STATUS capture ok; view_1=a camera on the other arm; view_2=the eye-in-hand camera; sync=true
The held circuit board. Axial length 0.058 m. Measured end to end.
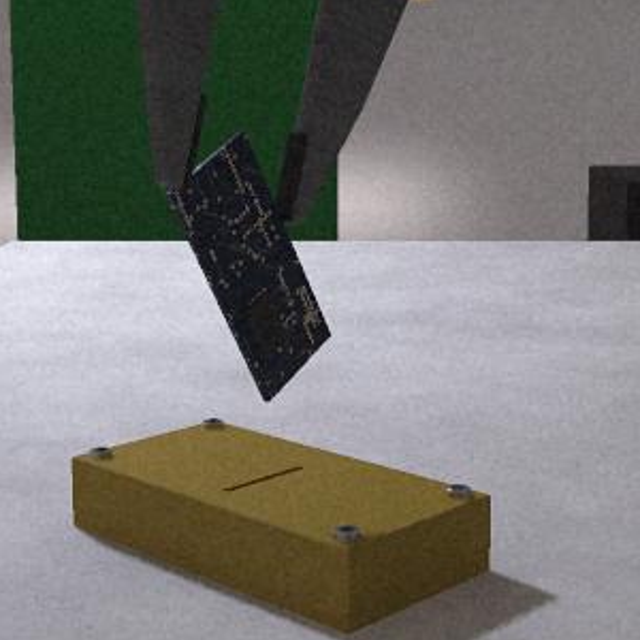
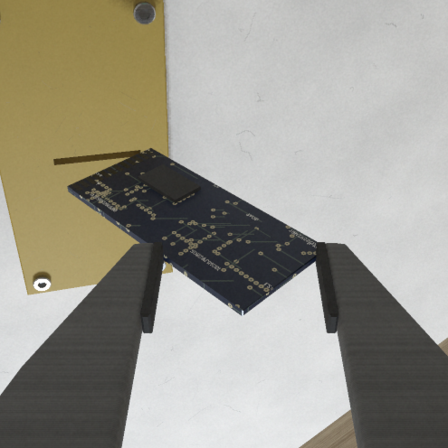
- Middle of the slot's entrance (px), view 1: (264, 478)
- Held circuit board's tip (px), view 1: (298, 368)
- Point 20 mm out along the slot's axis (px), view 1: (263, 400)
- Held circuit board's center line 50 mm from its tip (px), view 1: (219, 192)
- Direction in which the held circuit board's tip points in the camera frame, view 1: [0.34, 0.81, 0.47]
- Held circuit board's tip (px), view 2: (111, 168)
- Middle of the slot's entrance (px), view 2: (98, 157)
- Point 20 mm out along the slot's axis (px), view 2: (105, 192)
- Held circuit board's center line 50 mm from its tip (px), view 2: (257, 261)
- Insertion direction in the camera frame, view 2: [-0.28, -0.57, 0.77]
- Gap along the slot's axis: 30.5 mm
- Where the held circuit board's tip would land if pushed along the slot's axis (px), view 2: (99, 115)
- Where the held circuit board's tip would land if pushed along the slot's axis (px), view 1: (299, 492)
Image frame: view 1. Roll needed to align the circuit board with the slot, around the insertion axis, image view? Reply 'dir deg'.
cw 2
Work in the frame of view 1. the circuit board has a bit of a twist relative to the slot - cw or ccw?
ccw
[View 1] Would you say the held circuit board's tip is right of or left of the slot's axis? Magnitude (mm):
Right, 8.5 mm
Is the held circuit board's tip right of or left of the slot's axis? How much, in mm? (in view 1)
Right, 8.5 mm
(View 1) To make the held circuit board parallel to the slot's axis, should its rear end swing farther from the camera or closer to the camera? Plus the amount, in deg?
Farther, 22 degrees
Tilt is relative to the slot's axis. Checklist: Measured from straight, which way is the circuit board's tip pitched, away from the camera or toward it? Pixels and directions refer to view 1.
The tip is pitched 22° away from the camera.
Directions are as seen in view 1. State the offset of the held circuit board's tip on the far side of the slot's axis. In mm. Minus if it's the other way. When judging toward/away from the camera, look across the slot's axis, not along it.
-11.1
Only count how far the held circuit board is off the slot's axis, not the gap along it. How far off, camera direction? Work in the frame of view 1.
11.1 mm too close to the camera.
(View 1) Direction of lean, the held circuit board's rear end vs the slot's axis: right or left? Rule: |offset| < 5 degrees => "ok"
Left
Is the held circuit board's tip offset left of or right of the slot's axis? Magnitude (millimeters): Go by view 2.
Right, 2.8 mm
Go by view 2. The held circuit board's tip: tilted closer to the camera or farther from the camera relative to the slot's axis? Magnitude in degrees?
Closer, 2 degrees
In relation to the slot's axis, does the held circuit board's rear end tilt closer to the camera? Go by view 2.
No
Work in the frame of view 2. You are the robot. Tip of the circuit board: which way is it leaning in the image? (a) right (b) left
b
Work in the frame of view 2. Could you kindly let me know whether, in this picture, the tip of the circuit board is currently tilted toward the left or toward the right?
The tip is tilted toward the left.
